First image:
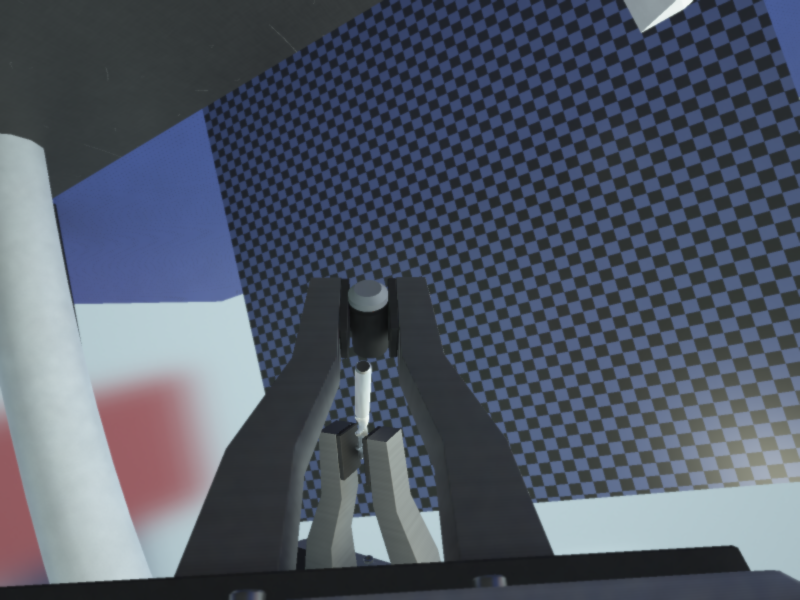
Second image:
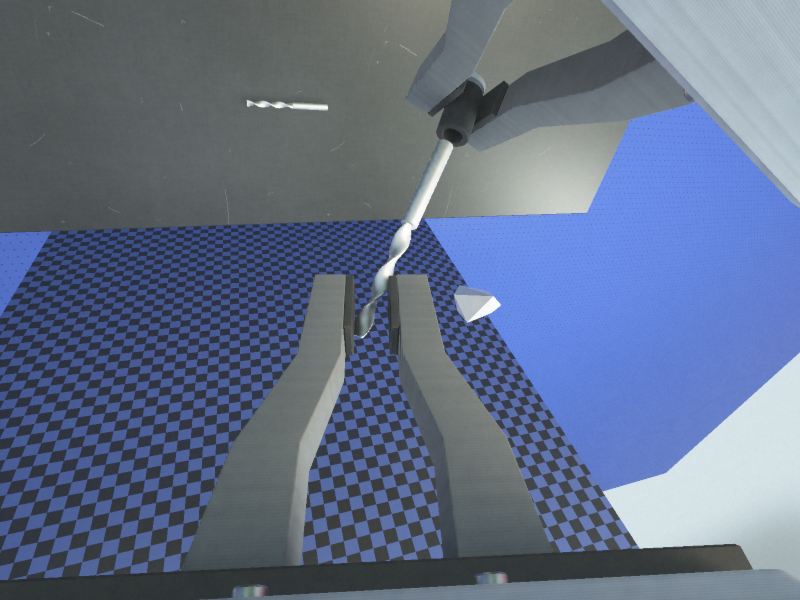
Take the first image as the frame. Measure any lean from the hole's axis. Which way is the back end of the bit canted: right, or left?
It's canted left.
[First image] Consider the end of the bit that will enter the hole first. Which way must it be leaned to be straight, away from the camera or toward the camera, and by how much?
Away from the camera, 7°
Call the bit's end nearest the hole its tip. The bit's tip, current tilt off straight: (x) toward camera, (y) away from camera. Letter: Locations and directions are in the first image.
x
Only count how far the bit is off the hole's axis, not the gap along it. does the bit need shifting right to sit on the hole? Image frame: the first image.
yes
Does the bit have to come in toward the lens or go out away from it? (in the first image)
out
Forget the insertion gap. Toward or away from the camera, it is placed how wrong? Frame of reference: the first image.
Too much toward the camera
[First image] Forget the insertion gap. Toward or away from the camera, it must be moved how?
Away from the camera
